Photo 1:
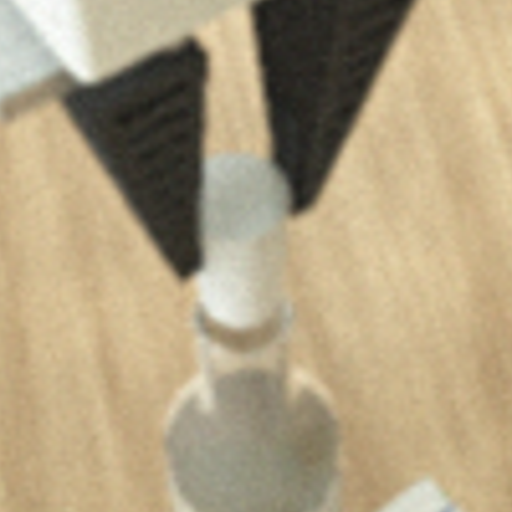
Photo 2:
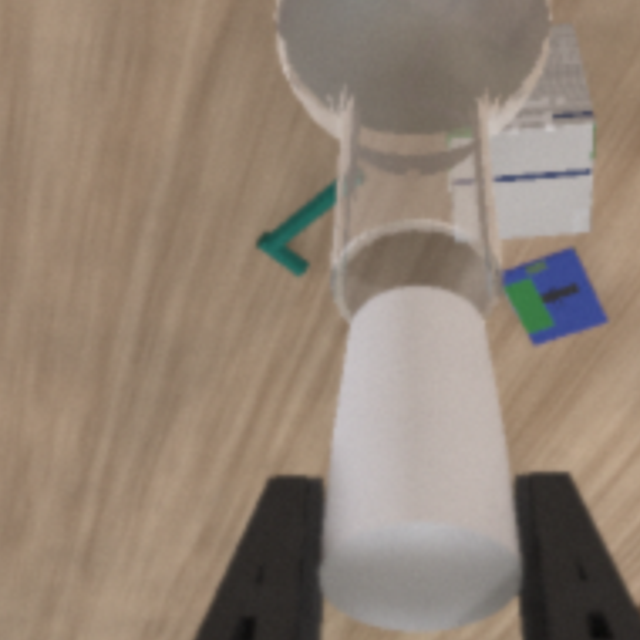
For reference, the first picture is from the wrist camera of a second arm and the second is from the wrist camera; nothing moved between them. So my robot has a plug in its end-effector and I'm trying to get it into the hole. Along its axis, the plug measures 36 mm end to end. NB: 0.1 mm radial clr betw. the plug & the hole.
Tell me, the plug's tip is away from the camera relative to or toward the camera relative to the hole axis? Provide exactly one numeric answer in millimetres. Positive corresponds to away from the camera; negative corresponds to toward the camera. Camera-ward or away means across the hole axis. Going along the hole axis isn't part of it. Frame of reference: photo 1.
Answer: 0.0

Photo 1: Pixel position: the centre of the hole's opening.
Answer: [243, 313]

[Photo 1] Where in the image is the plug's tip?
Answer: [242, 292]

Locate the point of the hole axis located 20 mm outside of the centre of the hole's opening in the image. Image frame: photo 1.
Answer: [239, 264]

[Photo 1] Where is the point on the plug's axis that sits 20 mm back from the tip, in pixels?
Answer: [237, 241]

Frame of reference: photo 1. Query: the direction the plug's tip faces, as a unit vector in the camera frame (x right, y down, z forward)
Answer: [0.00, 0.45, 0.89]

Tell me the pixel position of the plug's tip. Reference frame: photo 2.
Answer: [417, 336]

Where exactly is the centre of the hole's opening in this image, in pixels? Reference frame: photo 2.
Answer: [416, 288]

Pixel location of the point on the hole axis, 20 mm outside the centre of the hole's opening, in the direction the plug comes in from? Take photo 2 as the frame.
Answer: [418, 402]

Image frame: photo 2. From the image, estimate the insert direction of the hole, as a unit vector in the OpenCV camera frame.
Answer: [0.00, -0.73, 0.68]

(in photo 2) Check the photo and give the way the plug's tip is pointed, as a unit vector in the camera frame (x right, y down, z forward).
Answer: [0.00, -0.73, 0.68]

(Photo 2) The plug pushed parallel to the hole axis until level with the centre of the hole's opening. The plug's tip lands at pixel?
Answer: [416, 289]

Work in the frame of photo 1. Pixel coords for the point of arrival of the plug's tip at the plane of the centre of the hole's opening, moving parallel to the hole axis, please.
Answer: [243, 313]

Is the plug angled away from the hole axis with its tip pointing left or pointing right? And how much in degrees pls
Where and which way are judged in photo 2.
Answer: right, 0.1°
